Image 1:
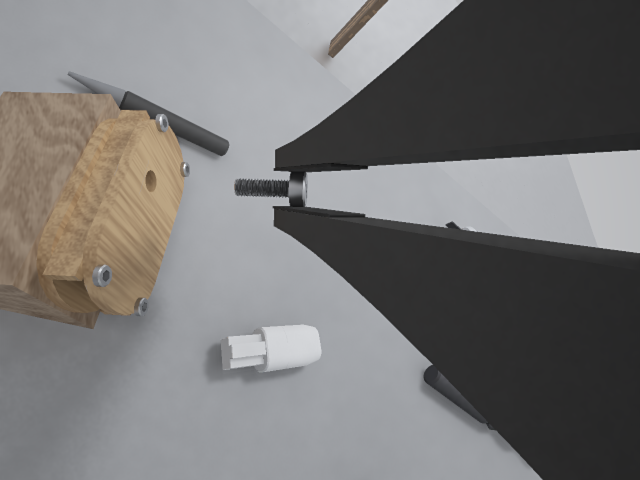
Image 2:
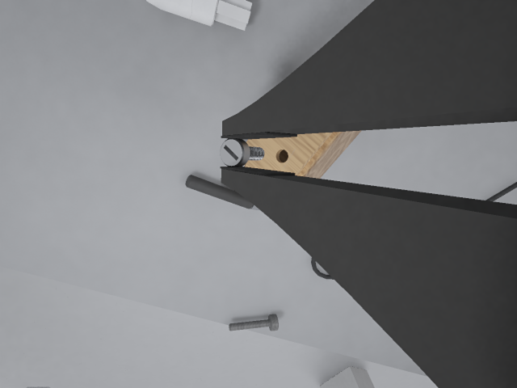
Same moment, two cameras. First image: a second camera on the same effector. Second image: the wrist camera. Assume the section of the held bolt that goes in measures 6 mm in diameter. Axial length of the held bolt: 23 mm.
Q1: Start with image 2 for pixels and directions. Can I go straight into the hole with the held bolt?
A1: Not yet. Move the held bolt 0.9 mm down in the image and 1.9 mm farther from the camera. Then slide it straight in.
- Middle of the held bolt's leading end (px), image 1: (236, 187)
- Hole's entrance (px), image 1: (151, 181)
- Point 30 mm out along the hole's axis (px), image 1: (239, 184)
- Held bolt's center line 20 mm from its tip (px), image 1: (297, 189)
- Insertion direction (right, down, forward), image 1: [-1.00, -0.04, 0.05]
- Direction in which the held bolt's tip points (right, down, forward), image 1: [-1.00, -0.04, 0.05]
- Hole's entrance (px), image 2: (282, 156)
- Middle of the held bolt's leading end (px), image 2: (259, 153)
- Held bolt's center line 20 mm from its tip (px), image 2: (235, 152)
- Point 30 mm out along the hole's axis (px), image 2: (254, 155)
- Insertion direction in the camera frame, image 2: [0.48, -0.10, 0.87]
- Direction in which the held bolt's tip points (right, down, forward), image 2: [0.48, -0.10, 0.87]
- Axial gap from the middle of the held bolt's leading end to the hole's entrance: 29.4 mm
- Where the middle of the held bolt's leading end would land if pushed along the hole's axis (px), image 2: (285, 154)
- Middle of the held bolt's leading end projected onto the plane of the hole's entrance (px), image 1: (148, 183)
